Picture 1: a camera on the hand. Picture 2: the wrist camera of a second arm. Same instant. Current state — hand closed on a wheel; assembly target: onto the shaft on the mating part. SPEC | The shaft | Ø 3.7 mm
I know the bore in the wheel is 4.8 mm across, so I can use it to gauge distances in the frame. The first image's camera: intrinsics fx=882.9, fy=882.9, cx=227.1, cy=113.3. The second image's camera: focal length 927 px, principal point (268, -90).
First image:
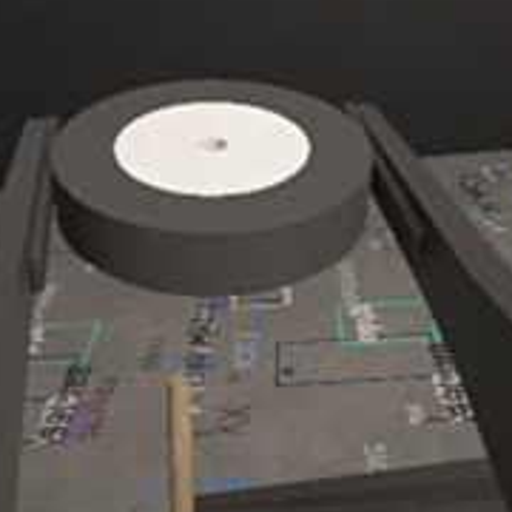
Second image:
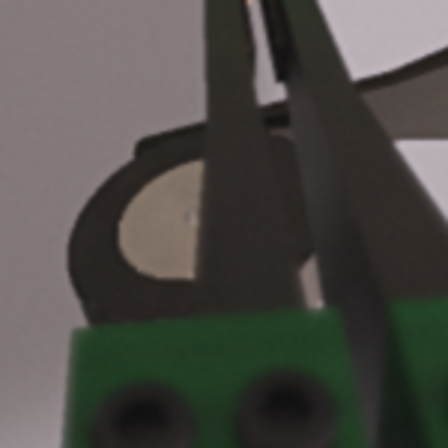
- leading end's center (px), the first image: (212, 204)
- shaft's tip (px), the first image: (178, 380)
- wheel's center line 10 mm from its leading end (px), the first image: (212, 149)
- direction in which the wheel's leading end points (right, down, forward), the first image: [-0.01, 0.90, 0.44]
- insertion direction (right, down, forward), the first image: [0.01, 0.97, 0.23]
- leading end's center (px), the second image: (197, 213)
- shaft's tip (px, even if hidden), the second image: (238, 71)
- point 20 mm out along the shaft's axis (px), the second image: (238, 162)
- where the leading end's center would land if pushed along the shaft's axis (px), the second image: (194, 93)
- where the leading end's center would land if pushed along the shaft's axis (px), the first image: (214, 355)
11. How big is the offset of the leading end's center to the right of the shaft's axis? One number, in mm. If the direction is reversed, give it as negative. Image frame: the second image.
-7.6
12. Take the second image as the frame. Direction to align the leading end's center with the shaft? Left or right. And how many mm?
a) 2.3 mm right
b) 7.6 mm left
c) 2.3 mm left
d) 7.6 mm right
d
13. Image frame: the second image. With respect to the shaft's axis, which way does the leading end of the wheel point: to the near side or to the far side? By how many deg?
0 deg
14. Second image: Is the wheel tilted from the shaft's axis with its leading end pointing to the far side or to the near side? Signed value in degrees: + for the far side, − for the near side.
0
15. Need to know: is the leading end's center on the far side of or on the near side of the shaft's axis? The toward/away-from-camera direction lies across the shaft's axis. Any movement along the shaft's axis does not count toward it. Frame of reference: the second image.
near side
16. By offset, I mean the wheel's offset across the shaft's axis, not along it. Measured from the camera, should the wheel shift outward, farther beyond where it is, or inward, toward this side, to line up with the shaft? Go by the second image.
Outward
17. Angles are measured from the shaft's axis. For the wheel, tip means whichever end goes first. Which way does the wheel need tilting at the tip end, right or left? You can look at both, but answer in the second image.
Right
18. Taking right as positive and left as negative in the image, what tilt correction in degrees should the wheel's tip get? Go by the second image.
13°
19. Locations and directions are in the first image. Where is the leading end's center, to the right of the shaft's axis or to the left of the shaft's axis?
right
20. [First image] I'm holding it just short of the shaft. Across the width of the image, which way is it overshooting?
To the right.
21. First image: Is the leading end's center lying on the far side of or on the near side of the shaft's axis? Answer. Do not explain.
far side
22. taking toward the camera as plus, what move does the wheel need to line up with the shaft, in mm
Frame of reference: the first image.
+7.8 mm
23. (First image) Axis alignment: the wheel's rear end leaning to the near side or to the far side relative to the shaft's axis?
near side
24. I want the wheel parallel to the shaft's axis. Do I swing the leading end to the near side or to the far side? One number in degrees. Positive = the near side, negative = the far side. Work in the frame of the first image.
13
